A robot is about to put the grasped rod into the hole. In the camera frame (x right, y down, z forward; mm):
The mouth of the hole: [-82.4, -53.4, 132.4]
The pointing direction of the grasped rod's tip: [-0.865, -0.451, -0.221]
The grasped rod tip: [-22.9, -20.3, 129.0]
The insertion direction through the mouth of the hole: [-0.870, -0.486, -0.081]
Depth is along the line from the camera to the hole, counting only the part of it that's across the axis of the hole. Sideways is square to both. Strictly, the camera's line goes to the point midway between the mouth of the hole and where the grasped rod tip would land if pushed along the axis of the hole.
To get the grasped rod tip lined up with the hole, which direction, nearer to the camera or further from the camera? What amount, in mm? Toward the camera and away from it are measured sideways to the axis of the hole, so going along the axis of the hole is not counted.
8.9 mm further

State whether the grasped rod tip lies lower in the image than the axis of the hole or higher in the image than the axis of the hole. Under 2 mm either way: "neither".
neither

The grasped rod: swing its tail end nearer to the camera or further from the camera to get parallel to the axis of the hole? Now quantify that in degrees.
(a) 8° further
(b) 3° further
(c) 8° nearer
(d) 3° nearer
c
